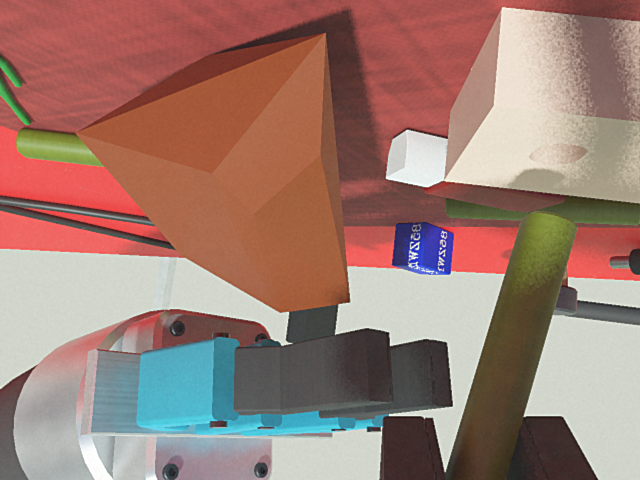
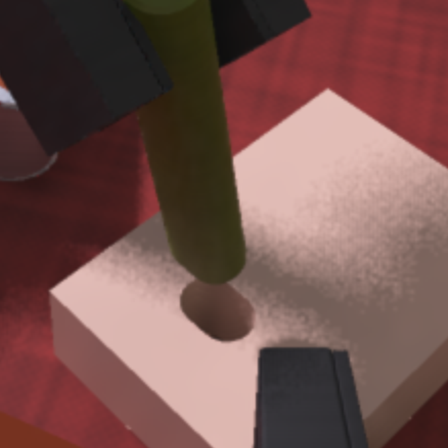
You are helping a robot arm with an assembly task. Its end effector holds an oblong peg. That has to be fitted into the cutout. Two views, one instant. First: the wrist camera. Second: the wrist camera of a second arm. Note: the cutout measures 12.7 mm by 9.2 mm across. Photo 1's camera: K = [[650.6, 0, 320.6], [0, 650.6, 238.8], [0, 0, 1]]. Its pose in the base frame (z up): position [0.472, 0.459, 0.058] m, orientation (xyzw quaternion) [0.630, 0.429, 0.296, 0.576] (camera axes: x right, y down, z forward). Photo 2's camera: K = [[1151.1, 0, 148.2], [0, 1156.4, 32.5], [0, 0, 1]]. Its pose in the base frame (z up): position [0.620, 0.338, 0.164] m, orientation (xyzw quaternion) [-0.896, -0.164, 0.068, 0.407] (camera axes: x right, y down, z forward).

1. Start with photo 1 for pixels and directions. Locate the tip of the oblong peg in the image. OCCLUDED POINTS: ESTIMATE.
(549, 220)

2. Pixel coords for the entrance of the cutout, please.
(557, 154)

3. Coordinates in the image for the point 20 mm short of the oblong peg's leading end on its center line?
(518, 325)

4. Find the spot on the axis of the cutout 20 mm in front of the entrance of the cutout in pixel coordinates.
(550, 259)

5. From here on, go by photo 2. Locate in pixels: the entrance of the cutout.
(217, 308)

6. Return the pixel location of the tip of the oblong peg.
(208, 251)

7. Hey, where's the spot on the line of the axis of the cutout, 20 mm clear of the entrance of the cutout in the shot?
(224, 224)

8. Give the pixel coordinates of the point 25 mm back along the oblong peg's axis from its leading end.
(188, 154)

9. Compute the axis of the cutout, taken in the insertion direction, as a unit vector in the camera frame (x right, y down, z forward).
[-0.01, 0.75, 0.66]

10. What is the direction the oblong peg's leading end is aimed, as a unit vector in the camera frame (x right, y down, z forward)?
[0.14, 0.64, 0.75]

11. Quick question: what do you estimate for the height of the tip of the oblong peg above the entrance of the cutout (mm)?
13

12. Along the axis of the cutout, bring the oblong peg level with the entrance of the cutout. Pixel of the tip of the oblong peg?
(204, 306)

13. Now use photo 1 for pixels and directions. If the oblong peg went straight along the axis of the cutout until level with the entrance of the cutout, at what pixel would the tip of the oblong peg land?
(554, 151)

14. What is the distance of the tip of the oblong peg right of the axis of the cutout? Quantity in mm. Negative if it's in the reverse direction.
-1

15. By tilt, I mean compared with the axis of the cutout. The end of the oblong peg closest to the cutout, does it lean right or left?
It leans right.

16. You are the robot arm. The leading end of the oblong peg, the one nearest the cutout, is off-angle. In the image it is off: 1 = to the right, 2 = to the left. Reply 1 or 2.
1

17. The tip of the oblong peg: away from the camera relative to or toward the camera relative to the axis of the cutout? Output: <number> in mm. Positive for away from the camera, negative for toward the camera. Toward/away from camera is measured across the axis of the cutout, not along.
-2

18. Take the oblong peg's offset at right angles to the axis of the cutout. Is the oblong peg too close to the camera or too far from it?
Too close

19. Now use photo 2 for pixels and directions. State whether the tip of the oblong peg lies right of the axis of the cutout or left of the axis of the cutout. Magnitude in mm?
2 mm left

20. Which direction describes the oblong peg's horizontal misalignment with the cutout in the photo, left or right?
Left
